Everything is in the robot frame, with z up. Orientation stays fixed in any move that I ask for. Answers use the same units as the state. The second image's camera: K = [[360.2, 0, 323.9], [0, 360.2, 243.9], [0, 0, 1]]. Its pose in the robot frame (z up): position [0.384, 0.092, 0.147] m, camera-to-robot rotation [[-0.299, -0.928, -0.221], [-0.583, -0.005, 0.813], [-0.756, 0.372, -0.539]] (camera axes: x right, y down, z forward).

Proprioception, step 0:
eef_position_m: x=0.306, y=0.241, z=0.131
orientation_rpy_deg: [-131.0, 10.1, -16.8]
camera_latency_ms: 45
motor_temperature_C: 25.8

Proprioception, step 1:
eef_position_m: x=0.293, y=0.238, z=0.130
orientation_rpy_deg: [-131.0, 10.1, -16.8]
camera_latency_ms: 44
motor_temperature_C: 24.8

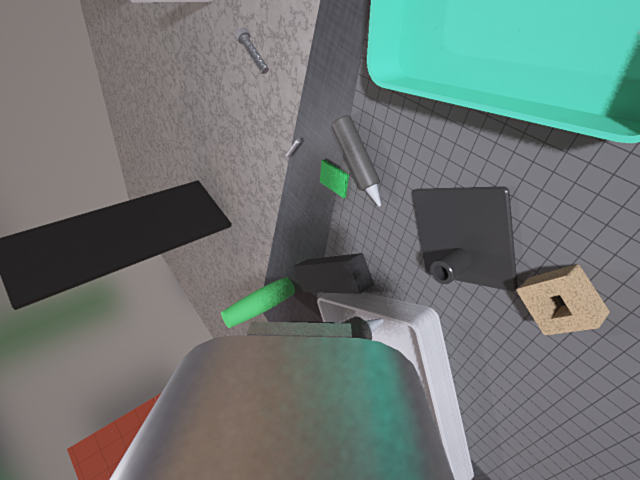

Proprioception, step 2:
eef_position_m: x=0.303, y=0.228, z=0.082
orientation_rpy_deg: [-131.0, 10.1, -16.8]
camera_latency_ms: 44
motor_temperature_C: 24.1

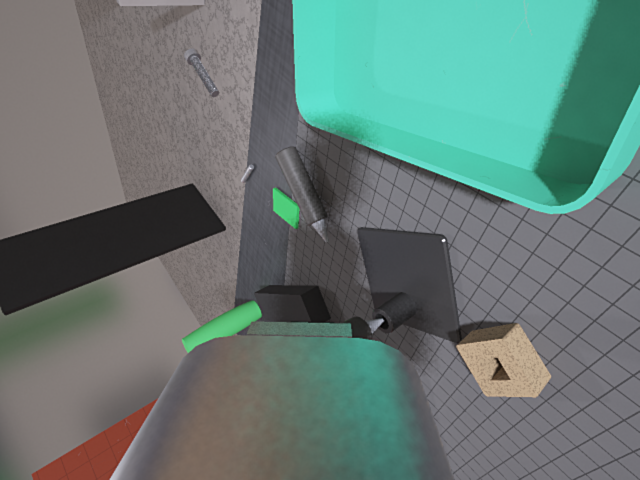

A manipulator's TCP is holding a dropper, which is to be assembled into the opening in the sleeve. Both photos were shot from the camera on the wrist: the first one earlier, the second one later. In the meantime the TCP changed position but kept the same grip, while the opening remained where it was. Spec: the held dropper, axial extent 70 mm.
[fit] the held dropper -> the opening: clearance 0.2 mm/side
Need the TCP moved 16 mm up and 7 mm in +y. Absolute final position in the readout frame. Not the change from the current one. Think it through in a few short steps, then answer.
Now at x=0.303, y=0.228, z=0.082
Move by x=0.000, y=0.007, z=0.016
x: 0.303 + 0.000 = 0.303
y: 0.228 + 0.007 = 0.235
z: 0.082 + 0.016 = 0.098
Answer: x=0.303, y=0.235, z=0.098
